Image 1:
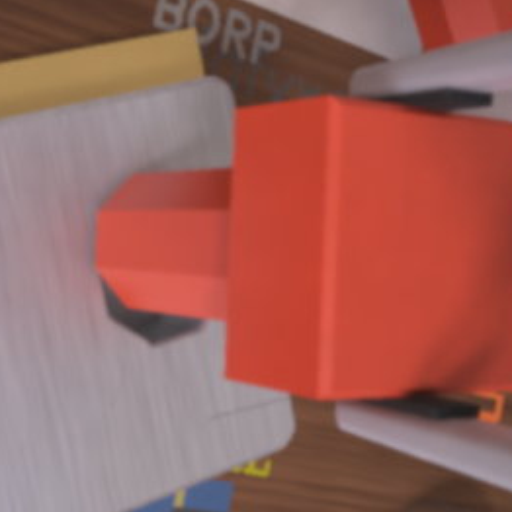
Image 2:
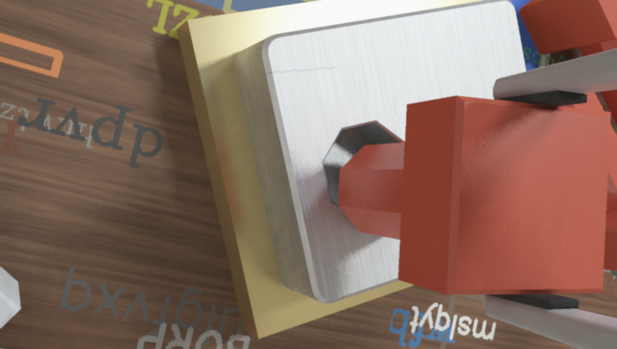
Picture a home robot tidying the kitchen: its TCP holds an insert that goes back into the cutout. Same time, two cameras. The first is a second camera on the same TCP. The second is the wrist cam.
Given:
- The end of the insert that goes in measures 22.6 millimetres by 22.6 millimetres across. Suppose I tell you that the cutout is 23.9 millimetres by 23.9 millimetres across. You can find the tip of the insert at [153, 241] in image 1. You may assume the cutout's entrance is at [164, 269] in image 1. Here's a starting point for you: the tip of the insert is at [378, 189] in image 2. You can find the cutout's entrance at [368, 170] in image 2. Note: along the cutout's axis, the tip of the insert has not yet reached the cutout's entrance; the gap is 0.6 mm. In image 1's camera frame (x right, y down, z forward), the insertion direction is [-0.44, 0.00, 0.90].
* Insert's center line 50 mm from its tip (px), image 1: [365, 249]
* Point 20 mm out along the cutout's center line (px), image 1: [231, 275]
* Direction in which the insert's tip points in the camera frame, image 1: [-0.48, 0.00, 0.88]
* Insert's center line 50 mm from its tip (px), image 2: [495, 196]
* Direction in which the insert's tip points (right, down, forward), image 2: [-0.36, -0.01, 0.93]
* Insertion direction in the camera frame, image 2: [-0.40, 0.00, 0.92]
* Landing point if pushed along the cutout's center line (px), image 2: [377, 189]
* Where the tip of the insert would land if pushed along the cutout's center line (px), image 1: [151, 241]
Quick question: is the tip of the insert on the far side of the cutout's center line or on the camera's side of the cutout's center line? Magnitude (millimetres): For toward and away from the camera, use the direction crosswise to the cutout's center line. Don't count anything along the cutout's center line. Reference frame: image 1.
Camera's side, 3 mm
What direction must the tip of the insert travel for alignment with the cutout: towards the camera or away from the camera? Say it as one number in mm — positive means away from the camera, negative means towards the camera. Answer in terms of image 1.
3
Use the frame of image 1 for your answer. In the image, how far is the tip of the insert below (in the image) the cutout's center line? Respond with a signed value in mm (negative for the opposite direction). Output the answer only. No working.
-5
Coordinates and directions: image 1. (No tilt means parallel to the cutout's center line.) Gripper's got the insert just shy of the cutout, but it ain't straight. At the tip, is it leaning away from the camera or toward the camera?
Toward
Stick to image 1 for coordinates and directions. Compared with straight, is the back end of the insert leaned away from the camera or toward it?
Away from the camera
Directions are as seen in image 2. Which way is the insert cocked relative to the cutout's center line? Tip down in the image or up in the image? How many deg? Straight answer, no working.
0°
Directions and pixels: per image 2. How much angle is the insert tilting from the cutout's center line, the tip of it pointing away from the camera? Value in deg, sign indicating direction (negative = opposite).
2
